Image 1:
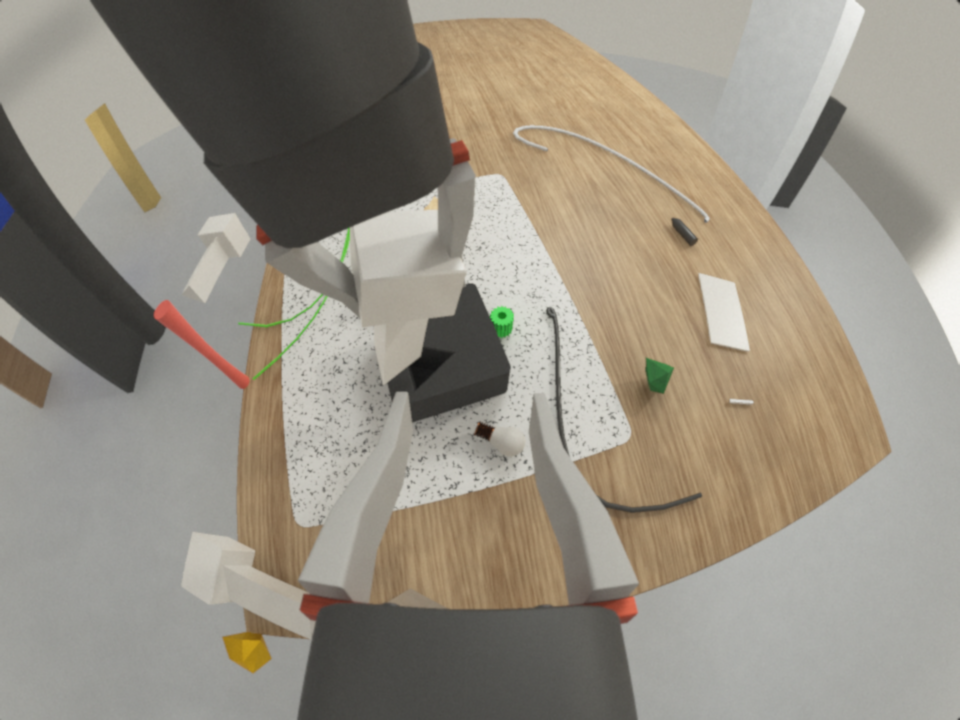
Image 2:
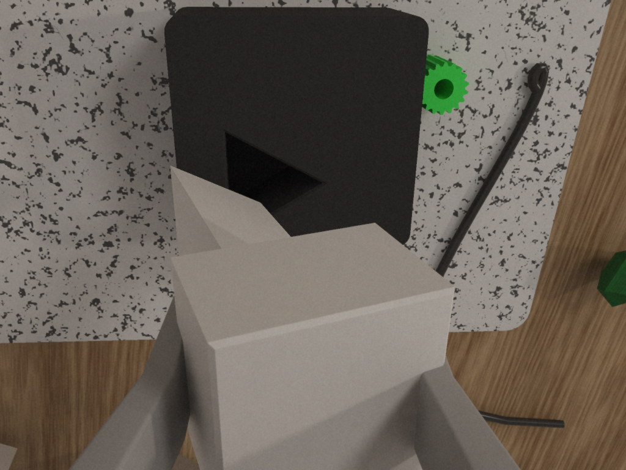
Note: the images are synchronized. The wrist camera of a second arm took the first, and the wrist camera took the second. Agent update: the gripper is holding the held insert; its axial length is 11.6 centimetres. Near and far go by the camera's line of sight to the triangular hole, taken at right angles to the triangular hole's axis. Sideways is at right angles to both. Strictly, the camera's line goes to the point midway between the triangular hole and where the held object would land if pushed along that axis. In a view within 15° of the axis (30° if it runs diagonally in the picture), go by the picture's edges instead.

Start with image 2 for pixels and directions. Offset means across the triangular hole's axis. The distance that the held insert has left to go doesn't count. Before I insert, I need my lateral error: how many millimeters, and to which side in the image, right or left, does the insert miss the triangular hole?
21 mm, left
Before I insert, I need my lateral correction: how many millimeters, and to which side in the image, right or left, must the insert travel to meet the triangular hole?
21 mm, right
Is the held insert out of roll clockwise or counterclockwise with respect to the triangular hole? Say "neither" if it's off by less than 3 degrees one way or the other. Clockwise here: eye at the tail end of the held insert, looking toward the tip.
neither
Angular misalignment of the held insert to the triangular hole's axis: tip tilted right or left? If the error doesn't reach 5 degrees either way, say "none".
Left
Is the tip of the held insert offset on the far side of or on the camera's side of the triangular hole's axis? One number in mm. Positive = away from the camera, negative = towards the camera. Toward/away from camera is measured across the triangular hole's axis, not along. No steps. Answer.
2
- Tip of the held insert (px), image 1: [392, 360]
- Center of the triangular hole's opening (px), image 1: [423, 361]
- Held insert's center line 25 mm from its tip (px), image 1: [394, 341]
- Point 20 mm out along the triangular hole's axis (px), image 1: [419, 349]
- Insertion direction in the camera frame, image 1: [0.01, 0.46, 0.89]
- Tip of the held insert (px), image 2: [204, 210]
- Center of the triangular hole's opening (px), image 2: [259, 185]
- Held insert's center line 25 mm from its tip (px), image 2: [222, 238]
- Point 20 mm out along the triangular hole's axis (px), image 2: [262, 204]
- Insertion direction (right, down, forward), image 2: [-0.14, -0.42, 0.90]
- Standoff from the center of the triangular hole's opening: 19 mm
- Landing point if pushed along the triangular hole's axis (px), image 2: [205, 192]
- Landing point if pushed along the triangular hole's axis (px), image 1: [397, 371]
